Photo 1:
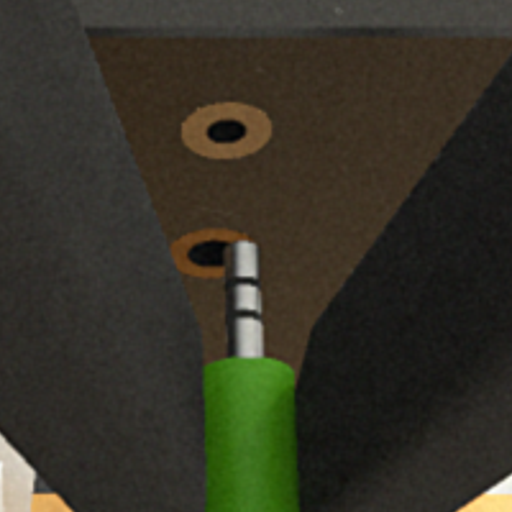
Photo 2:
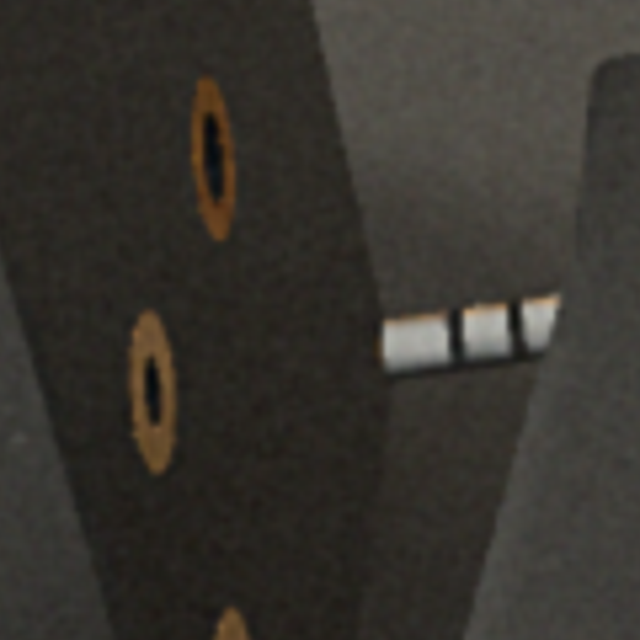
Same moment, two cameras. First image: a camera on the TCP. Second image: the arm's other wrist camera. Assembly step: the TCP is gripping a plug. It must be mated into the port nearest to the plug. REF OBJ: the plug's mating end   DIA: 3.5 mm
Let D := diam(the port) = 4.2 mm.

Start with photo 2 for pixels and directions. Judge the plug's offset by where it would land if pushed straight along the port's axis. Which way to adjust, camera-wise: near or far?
Far.

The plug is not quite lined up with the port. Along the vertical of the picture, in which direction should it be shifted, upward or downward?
Downward

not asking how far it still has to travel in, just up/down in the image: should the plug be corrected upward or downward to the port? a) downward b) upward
a

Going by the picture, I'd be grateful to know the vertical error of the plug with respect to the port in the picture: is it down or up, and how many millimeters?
Up, 0.9 mm
